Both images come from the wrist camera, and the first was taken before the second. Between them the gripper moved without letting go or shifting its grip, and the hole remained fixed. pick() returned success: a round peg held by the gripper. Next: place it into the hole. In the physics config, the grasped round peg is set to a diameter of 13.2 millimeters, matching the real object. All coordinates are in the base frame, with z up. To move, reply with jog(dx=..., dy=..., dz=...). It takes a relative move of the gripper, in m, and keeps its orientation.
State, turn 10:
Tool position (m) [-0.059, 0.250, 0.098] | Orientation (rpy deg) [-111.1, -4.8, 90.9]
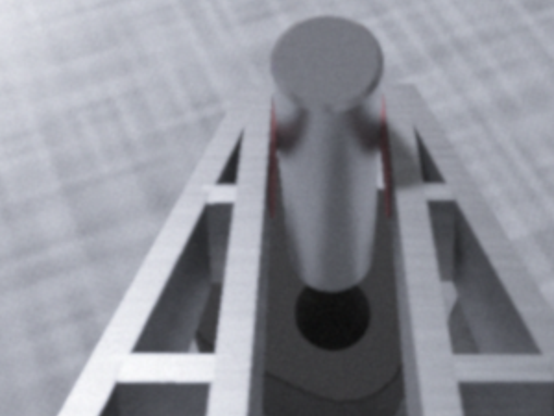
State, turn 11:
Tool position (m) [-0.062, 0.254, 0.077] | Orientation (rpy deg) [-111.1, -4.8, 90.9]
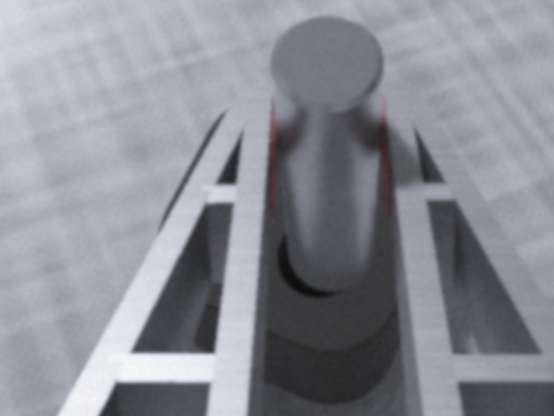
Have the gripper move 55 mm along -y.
jog(dx=0.000, dy=-0.055, dz=0.000)
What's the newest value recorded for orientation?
[-111.1, -4.8, 90.9]
